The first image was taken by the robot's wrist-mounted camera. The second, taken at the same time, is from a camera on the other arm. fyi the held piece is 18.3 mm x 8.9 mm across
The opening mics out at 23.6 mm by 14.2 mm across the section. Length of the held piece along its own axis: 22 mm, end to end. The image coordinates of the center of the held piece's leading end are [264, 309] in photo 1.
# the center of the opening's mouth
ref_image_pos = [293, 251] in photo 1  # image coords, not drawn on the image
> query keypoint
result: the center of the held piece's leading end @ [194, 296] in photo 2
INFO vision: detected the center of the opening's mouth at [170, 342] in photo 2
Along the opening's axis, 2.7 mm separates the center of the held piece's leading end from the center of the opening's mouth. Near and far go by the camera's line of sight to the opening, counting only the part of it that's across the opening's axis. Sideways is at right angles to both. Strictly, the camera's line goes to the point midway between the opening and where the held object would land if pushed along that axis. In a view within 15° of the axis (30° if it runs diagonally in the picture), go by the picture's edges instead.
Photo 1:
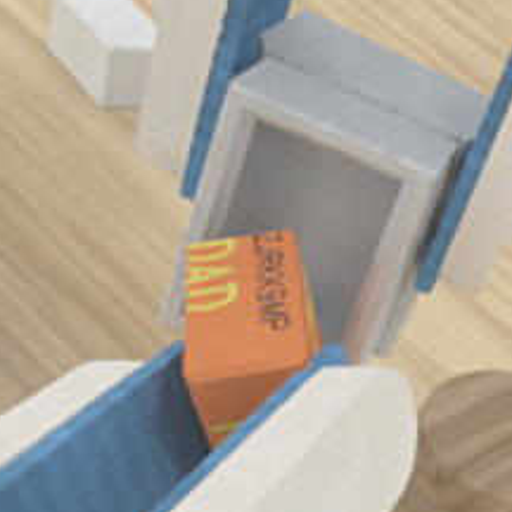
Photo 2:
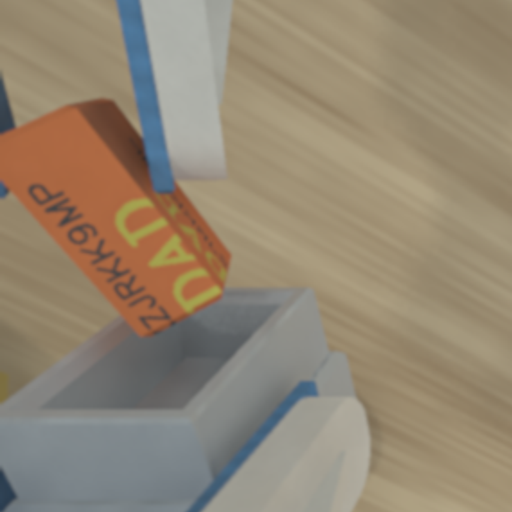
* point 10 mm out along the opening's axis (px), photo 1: [254, 296]
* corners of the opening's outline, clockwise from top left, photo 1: [251, 121], [400, 186], [330, 364], [191, 313]
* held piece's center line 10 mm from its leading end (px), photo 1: [268, 367]
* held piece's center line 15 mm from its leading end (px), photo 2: [97, 178]
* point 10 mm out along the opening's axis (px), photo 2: [139, 257]
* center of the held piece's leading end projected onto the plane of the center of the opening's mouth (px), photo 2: [201, 317]
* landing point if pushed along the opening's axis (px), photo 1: [274, 296]
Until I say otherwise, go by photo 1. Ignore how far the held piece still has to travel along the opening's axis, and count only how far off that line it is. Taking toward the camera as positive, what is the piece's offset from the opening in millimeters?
-5.9 mm
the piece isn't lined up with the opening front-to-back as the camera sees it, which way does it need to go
forward, toward the camera
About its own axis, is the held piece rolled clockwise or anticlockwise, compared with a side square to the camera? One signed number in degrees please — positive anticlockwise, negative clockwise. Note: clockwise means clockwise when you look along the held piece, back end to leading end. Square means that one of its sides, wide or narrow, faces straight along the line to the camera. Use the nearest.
10
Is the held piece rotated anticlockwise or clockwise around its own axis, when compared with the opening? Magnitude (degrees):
anticlockwise, 26 degrees
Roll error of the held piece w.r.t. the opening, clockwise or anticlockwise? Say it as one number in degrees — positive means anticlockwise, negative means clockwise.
26
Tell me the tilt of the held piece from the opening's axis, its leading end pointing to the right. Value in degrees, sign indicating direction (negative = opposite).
-21
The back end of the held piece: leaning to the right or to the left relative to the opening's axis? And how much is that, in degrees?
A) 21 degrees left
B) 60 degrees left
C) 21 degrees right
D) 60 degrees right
C
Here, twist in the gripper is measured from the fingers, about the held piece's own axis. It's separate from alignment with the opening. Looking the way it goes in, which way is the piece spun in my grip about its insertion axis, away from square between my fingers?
Clockwise
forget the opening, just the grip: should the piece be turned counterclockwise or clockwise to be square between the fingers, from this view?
counterclockwise
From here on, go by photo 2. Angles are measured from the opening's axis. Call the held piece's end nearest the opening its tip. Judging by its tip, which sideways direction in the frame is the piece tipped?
Right
